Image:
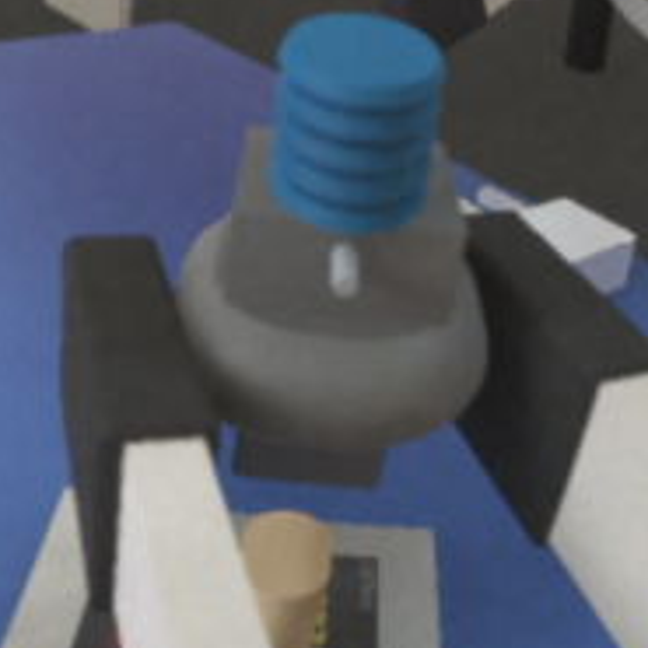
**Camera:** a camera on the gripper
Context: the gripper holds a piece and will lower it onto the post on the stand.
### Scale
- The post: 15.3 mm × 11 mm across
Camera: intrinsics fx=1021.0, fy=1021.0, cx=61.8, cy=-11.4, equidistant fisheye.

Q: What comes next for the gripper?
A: It's lined up and straight, so push it straight on.
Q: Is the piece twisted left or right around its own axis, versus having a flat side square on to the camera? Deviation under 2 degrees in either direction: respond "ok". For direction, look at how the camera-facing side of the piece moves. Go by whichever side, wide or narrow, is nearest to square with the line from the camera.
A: Right
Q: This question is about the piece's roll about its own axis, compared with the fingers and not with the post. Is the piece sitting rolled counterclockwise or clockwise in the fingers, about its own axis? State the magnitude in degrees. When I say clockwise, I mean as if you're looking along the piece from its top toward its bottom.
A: 19 degrees clockwise
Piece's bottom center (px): (308, 428)
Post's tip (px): (286, 552)
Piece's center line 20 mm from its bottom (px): (334, 273)
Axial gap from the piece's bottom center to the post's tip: 19.7 mm
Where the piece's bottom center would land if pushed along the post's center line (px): (285, 551)
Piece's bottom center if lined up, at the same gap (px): (309, 429)
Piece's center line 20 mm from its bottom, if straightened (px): (332, 273)
